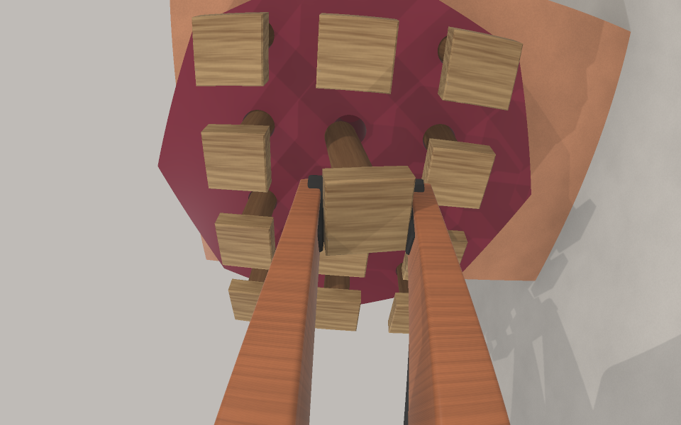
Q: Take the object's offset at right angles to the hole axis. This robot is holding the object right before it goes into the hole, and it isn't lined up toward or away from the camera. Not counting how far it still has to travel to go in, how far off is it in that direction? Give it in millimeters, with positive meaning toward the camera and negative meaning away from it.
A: -1.6 mm

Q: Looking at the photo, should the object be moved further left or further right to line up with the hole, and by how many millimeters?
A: Further right, 3.5 mm

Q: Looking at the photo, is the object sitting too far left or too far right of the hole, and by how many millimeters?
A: Too far left, 3.5 mm

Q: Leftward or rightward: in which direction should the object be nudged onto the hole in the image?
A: Rightward

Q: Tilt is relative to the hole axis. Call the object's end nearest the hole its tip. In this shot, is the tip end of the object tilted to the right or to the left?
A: It's tilted to the left.

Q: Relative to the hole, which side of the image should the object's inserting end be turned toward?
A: Right

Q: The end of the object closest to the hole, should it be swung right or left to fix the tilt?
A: It should be swung right.

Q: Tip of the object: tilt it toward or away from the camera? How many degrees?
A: Toward, 4°

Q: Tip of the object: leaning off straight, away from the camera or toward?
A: Away
